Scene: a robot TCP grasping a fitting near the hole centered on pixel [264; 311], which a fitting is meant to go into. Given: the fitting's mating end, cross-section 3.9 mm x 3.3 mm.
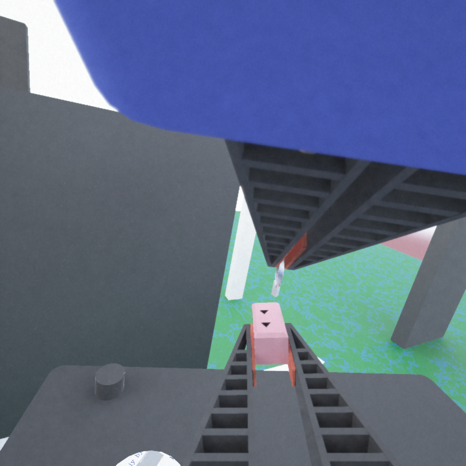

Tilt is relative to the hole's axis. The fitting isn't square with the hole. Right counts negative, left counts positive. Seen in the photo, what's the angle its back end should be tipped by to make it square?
11°
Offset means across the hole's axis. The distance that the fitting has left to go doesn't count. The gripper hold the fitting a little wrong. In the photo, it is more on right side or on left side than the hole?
Right side
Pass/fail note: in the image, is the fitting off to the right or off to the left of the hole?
Off to the right
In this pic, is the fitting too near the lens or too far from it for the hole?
Too near
